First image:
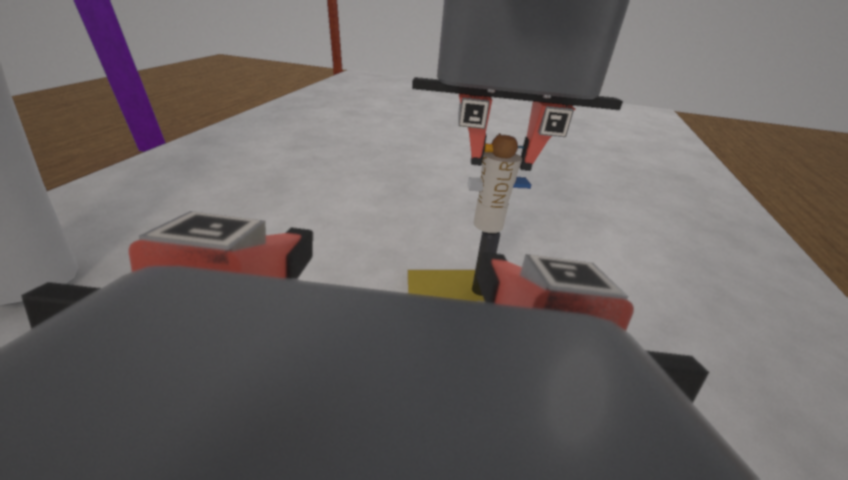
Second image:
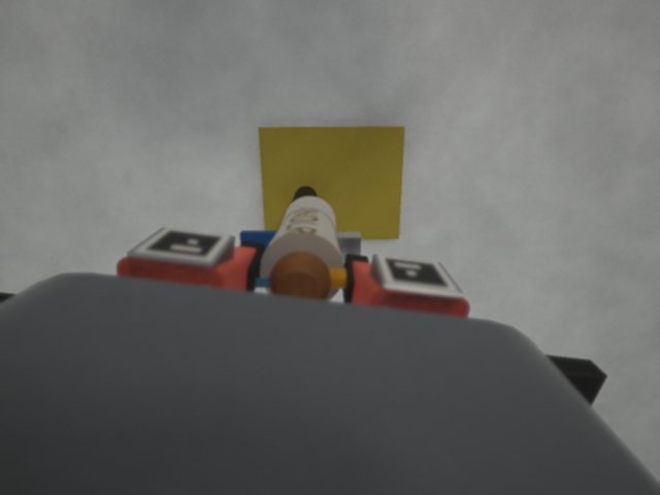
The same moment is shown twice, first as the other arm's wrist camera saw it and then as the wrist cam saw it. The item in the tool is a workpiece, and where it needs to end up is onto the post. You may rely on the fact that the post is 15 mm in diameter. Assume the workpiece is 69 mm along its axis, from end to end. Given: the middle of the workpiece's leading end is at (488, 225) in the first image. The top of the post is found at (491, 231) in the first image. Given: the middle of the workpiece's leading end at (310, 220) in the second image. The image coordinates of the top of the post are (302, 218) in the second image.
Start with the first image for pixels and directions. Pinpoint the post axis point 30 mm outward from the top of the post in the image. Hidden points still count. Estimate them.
(498, 198)
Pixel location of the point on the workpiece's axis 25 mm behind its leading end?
(494, 196)
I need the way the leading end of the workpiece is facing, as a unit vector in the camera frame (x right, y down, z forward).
[-0.08, 0.85, 0.53]
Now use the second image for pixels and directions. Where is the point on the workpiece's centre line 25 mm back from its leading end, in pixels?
(307, 238)
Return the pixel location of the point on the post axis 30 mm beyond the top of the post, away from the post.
(300, 234)
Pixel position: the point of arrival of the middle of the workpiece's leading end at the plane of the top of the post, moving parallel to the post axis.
(310, 218)
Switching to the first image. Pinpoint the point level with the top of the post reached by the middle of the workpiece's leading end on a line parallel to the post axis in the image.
(487, 231)
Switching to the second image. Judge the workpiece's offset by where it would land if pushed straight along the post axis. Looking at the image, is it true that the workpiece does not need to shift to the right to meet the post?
Yes
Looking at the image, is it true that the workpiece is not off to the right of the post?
No
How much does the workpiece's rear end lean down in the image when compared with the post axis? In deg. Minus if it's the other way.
4.3
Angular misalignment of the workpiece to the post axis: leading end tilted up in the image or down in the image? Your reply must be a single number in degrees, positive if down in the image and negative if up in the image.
-4.3
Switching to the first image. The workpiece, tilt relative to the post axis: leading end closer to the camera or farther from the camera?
Closer
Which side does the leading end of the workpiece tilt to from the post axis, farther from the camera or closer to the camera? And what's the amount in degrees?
4.7° closer
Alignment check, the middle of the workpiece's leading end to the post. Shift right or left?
Right
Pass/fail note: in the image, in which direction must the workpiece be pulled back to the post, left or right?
Right
